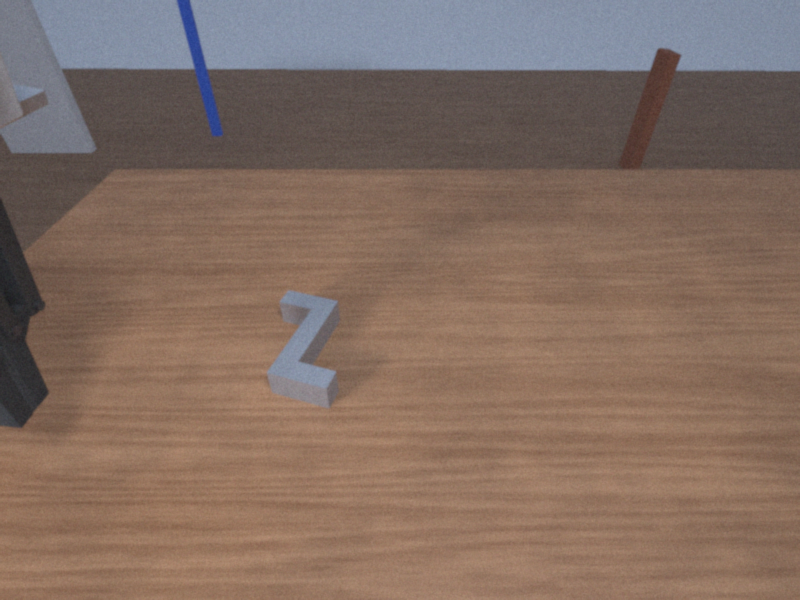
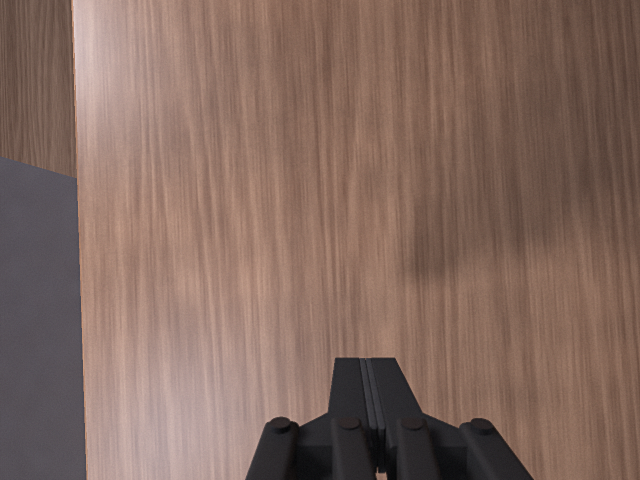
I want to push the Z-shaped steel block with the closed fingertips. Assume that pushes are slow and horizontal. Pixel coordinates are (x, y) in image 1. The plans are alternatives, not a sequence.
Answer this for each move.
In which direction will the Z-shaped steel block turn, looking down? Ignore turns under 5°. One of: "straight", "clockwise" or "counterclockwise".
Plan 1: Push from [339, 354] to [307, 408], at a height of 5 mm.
clockwise
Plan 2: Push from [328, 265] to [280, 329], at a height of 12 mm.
counterclockwise
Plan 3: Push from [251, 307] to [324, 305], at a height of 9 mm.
clockwise
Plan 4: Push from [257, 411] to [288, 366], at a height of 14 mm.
straight
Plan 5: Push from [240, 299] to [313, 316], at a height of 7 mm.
clockwise
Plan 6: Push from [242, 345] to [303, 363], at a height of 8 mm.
counterclockwise
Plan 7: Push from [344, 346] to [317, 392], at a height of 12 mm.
clockwise
